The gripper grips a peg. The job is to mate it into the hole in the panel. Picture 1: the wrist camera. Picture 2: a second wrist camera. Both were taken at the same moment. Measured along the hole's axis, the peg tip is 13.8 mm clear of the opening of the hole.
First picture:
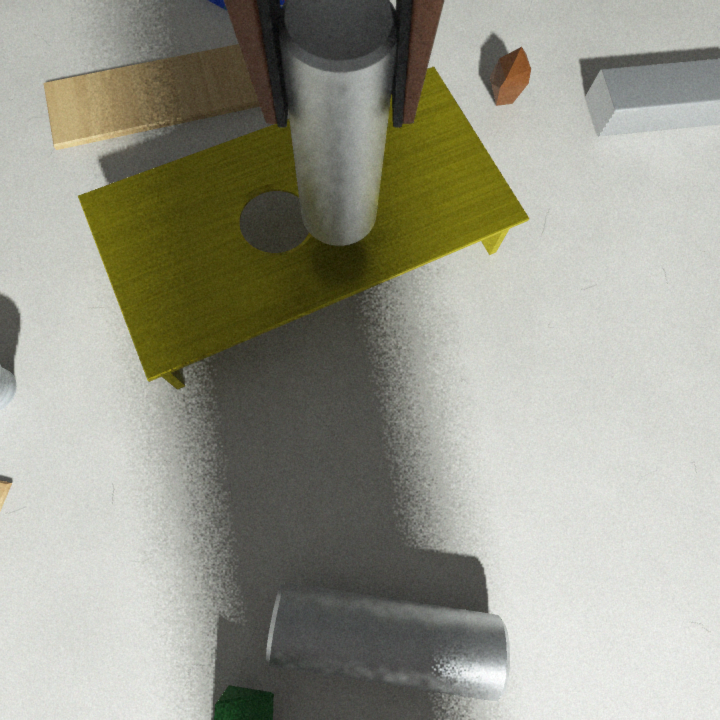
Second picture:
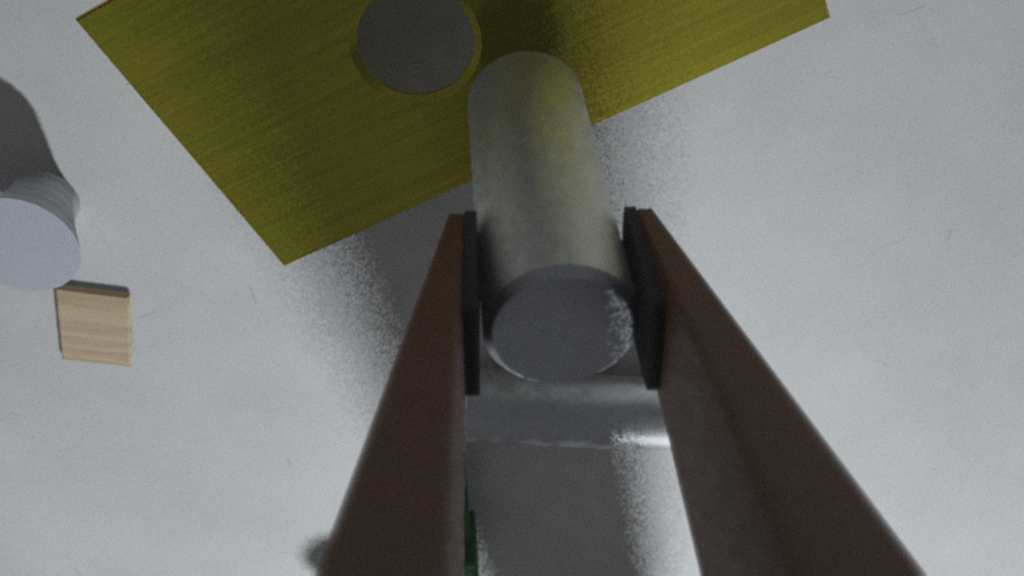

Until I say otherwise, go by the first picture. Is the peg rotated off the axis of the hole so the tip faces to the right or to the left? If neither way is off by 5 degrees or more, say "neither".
neither

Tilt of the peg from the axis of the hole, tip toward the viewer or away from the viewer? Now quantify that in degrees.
0 degrees

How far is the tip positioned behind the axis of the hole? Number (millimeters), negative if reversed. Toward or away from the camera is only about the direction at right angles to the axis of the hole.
-9.0

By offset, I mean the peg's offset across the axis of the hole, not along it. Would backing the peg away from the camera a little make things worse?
No
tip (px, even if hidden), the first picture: (339, 214)
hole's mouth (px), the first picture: (275, 218)
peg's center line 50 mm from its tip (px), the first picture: (338, 85)
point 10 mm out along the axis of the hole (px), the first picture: (271, 201)
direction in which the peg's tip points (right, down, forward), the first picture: [-0.04, 0.28, 0.96]
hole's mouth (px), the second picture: (415, 44)
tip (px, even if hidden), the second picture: (525, 101)
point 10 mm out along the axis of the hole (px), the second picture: (414, 66)
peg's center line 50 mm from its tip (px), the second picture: (550, 261)
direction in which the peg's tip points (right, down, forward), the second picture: [-0.07, -0.64, 0.76]
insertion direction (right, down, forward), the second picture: [-0.07, -0.64, 0.77]
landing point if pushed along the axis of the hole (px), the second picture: (520, 69)
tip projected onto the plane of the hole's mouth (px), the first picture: (339, 237)
